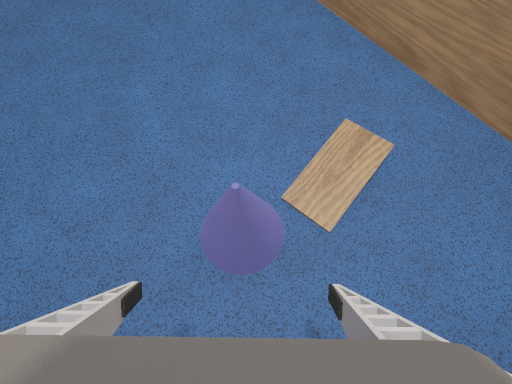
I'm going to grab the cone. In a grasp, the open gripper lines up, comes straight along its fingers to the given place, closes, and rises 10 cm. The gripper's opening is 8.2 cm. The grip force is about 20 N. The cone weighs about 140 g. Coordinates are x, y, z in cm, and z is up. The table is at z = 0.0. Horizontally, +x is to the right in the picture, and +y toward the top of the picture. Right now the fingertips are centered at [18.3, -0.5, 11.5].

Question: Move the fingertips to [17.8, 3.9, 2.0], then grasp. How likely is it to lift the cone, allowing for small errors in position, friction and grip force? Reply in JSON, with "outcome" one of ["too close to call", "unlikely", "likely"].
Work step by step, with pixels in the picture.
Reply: Open fingertips: [190, 252] and [288, 253]
Their height above the table: 2.0 cm
Way in: clear.
The fingers overlap it by 0.7 cm from their tips.
They meet a corner or a slope.
That's too steep for friction to hold.
Answer: {"outcome": "unlikely"}
